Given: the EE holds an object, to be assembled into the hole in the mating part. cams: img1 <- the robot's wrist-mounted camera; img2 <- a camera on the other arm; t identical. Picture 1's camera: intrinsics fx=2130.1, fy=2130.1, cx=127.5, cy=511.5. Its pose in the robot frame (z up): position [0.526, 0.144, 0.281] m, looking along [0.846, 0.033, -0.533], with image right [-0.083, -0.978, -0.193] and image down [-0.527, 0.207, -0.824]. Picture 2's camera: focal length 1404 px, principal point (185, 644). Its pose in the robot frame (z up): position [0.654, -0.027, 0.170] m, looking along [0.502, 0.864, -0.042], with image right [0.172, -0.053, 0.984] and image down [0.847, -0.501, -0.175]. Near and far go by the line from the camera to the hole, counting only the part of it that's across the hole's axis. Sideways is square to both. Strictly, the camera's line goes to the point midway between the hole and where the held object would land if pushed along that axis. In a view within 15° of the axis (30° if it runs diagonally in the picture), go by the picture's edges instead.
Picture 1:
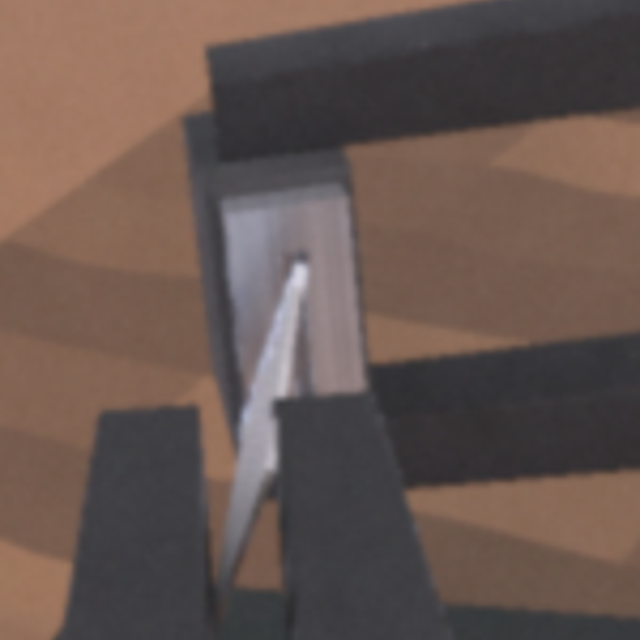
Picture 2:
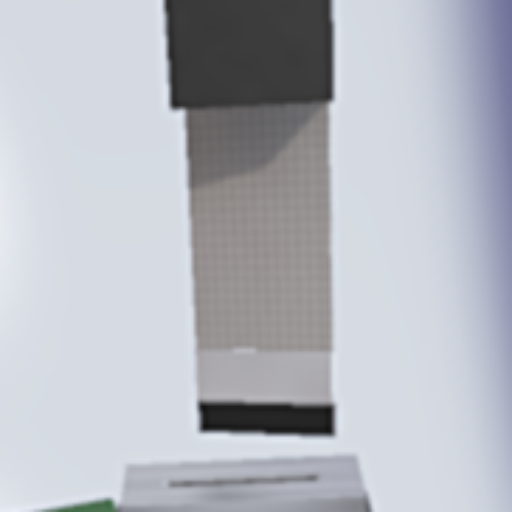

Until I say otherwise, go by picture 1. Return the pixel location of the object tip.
(277, 328)
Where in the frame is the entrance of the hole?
(299, 337)
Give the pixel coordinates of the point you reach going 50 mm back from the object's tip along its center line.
(239, 554)
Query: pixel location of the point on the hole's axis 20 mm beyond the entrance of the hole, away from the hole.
(327, 410)
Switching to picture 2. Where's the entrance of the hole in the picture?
(241, 479)
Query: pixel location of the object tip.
(266, 434)
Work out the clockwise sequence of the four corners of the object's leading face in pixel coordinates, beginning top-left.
(198, 432), (202, 430), (336, 436), (333, 438)
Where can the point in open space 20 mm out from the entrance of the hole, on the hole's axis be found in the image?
(235, 317)
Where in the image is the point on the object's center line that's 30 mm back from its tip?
(258, 172)
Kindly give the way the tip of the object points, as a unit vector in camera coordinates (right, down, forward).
[0.05, 0.94, 0.34]
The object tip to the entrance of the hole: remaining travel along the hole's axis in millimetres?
4.6 mm
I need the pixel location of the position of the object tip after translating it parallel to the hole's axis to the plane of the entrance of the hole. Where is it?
(267, 469)
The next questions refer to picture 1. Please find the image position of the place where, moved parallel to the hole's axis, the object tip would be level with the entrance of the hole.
(271, 312)
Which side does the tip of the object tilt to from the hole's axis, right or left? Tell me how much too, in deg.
right, 10°
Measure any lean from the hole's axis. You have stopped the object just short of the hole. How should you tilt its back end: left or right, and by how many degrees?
Right, 10°
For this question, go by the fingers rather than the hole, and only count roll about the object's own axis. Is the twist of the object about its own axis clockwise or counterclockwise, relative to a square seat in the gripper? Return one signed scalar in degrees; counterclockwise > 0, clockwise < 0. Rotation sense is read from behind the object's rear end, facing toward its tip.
-21
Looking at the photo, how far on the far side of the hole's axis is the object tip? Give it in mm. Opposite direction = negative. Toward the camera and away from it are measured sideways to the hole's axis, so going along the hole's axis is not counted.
-3.7
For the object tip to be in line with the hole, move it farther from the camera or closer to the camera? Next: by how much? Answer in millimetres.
farther, 3.7 mm
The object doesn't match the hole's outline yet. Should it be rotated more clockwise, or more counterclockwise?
It should be rotated more counterclockwise.
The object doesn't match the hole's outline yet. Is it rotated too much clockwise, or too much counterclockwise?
It's rotated too much clockwise.
